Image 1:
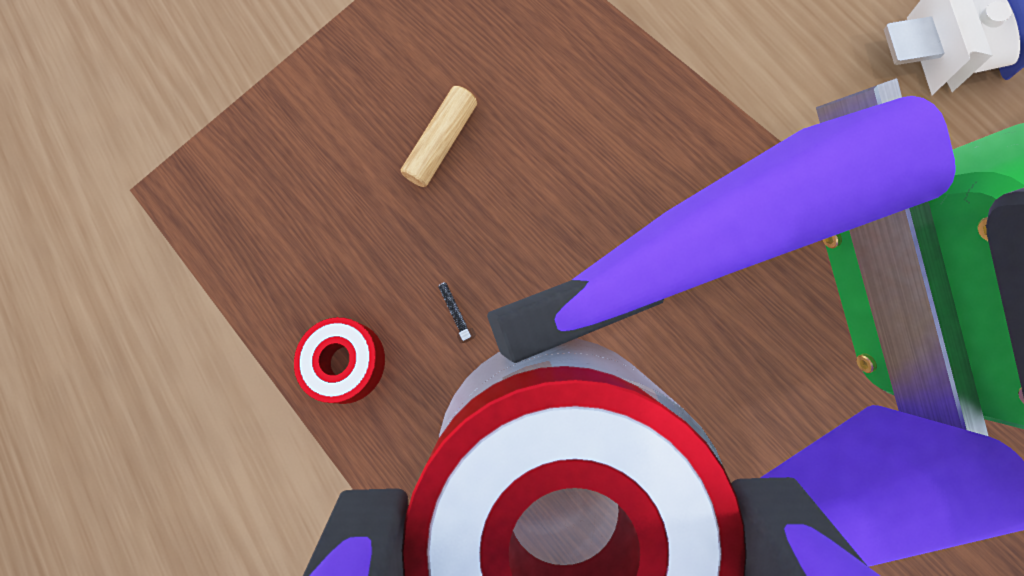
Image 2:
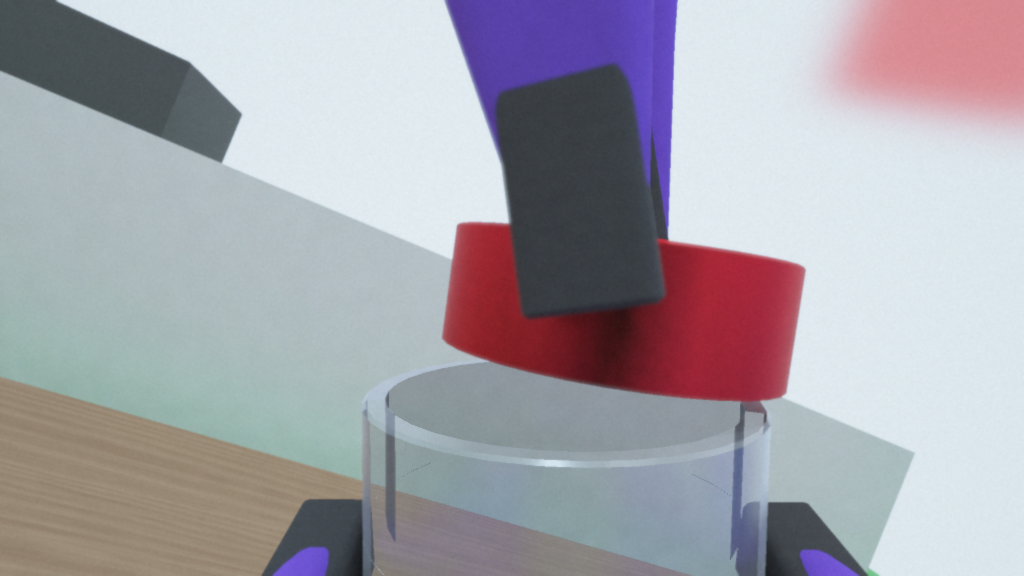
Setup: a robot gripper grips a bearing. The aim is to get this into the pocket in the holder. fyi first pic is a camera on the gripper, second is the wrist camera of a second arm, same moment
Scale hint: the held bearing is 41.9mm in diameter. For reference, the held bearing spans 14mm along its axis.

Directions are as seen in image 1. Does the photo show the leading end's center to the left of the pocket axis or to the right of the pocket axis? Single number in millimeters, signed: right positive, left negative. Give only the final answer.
-1.8
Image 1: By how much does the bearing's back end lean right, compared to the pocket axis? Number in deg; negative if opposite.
-1
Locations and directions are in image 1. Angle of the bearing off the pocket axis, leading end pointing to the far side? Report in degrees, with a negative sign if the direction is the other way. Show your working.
If it were straight, the bearing would be seen about 28° from end-on
It's seen about 21° from end-on
Its back end leans 28 - 21 = 7° to the near side, so its leading end points to the far side
Answer: 7
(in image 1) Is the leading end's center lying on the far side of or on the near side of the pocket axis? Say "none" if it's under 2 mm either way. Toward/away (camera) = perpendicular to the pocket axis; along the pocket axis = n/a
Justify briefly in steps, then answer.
Image 1: leading end at (563, 510), pocket at (581, 527)
Image 2: leading end at (605, 356), pocket at (560, 391)
Let g be the gap along the axis, d the offset away from image 1's camera, and s the offset to the right in image 1
s ≈ -1.8 mm
In image 1 it looks -2.9 mm out along the axis: 0.5 g + 0.86 d + 0.02 s = -2.9
In image 2 it looks 4.7 mm out along the axis: 0.97 g - 0.02 d - 0.24 s = 4.7
Solving: g = 4.3 mm, d = -5.8 mm
Answer: Near side
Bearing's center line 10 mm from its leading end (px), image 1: (570, 539)
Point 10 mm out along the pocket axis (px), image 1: (595, 564)
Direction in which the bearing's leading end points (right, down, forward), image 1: [0.00, 0.01, 1.00]
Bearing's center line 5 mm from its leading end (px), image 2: (611, 317)
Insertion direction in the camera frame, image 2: [-0.01, 1.00, 0.06]
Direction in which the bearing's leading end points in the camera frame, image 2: [-0.13, 0.99, 0.04]
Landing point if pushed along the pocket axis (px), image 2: (605, 389)
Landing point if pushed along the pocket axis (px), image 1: (559, 496)
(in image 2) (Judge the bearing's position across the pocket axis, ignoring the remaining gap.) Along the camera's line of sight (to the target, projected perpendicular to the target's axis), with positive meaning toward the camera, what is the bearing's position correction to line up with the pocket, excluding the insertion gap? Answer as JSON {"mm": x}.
{"mm": 2.4}
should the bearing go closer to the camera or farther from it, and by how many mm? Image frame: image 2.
closer to the camera, 2.4 mm
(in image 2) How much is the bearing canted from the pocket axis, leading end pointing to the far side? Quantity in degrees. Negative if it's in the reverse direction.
-2
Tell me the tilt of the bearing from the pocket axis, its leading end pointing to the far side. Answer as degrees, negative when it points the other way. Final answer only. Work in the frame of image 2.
-2
